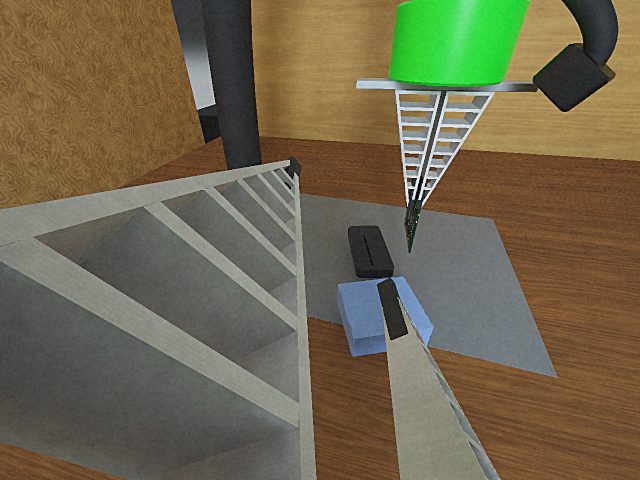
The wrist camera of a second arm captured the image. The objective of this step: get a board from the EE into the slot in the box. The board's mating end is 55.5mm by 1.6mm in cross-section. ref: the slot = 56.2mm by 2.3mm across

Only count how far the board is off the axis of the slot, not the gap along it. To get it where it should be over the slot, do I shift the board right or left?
left
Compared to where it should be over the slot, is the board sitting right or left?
right
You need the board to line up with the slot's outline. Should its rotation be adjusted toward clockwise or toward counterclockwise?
It should be adjusted toward counterclockwise.
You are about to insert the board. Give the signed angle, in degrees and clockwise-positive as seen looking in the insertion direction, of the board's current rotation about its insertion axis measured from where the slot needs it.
+11.2°
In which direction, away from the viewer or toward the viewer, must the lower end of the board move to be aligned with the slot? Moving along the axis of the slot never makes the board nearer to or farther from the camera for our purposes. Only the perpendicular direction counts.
toward
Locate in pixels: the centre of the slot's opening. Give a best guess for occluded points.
[367, 249]
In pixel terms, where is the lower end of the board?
[406, 237]
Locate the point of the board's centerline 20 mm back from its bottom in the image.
[410, 221]
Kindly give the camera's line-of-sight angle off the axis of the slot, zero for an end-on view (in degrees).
53.2
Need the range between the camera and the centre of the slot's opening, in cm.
31.0 cm
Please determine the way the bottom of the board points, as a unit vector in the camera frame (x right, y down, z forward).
[0.00, 0.81, 0.58]
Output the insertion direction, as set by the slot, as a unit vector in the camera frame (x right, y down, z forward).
[0.00, 0.81, 0.58]
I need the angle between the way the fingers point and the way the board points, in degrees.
0.2
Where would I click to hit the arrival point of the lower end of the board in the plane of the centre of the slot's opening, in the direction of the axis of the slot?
[404, 247]
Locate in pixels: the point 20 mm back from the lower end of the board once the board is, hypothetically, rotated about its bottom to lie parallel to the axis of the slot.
[410, 221]
